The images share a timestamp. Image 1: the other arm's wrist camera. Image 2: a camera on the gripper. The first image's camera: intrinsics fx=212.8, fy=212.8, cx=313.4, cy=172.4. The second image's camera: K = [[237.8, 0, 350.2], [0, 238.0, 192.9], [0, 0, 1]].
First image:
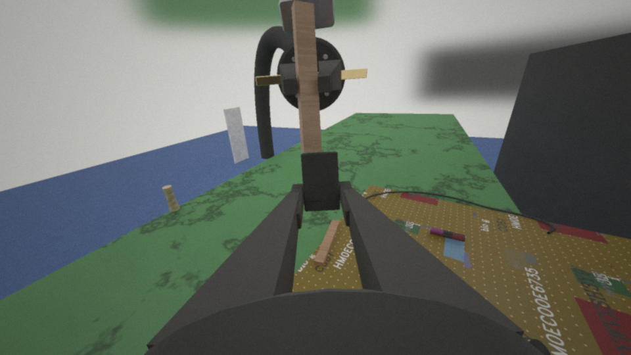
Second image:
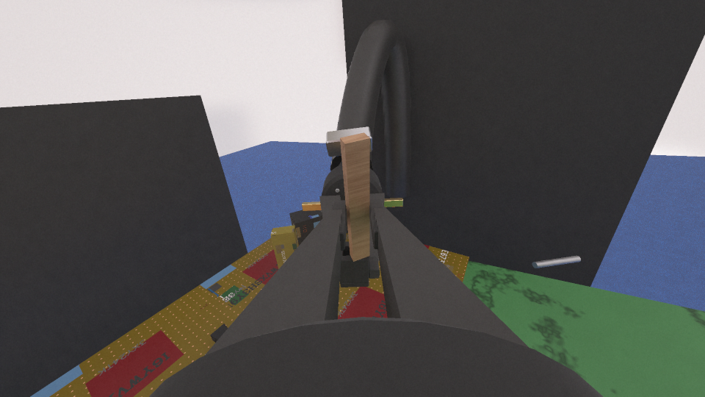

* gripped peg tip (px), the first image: [311, 152]
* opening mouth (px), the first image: [319, 152]
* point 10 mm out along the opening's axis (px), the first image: [318, 137]
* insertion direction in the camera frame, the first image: [0.06, 0.99, 0.13]
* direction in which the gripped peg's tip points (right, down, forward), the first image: [0.06, 0.99, 0.13]
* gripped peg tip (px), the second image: [359, 255]
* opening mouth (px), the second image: [352, 250]
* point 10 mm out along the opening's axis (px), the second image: [351, 241]
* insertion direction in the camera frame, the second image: [0.05, 0.77, 0.64]
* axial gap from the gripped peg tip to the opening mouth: 1 mm
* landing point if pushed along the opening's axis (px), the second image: [359, 255]
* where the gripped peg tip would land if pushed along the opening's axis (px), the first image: [311, 152]
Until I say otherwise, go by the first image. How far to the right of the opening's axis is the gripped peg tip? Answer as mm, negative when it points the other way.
-5
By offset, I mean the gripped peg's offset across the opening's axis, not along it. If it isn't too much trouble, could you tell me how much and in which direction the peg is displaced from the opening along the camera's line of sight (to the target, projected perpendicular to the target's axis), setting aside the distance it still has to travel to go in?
5 mm away from the camera
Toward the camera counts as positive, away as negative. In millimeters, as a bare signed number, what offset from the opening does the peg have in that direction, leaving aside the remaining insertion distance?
-5
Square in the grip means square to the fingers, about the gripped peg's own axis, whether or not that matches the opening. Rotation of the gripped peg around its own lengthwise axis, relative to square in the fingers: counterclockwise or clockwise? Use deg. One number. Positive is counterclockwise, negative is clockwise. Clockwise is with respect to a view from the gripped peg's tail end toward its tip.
21
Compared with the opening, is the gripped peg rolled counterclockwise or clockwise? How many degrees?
21 deg counterclockwise
